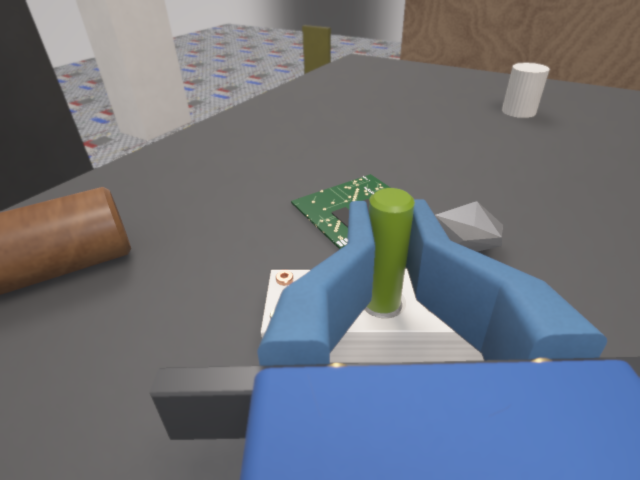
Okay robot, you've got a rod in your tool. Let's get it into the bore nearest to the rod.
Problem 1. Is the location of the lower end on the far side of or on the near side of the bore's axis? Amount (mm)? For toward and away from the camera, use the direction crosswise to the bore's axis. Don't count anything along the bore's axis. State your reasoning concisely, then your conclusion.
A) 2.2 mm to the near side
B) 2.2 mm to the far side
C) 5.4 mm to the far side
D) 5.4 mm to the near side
Lower end at [381, 302], bore at [382, 301]
Gap along the axis ≈ 1.6 mm
Pushed straight in, it lands at [381, 305]
Its miss has a component of 4.9 px to the near side
Scale that way ≈ 2.19 px/mm
Offset = 4.9 / 2.19 = 2.2 mm
=> A
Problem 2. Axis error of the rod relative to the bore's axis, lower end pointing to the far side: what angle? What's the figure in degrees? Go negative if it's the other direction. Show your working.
If it were straight, the rod would be seen about 44° from end-on
It's seen about 45° from end-on
Its rear end leans 45 - 44 = 1° to the far side, so its lower end points to the near side
=> -1
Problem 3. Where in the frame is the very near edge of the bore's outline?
[381, 315]
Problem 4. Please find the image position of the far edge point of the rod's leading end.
[382, 292]
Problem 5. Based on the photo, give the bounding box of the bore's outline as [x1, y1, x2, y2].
[363, 287, 402, 315]
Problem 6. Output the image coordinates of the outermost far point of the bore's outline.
[384, 287]
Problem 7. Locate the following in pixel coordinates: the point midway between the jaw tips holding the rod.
[385, 230]
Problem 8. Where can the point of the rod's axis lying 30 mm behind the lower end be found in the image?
[389, 226]
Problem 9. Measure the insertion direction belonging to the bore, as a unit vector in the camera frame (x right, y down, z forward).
[0.03, 0.79, 0.61]
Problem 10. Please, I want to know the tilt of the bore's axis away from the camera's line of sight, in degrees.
44°
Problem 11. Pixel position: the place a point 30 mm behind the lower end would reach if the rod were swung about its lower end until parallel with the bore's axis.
[388, 228]
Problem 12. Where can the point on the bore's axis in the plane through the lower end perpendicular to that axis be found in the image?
[383, 297]
